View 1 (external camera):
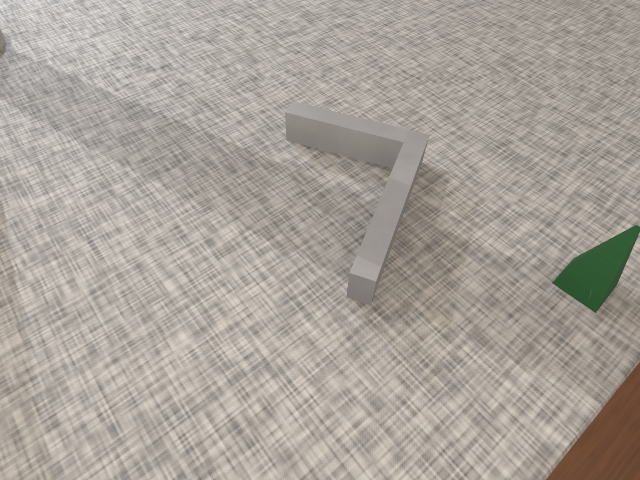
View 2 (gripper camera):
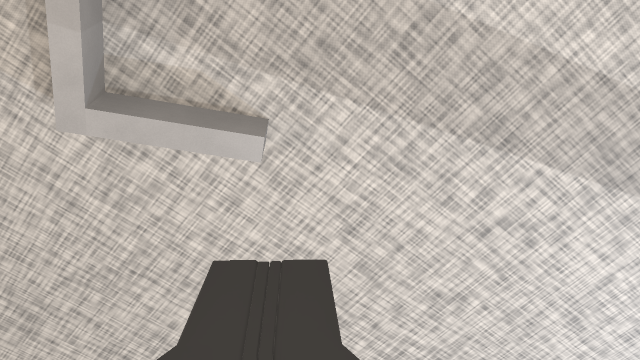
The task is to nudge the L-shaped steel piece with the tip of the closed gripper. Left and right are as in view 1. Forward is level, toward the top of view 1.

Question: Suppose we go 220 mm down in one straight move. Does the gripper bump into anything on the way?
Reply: Yes.
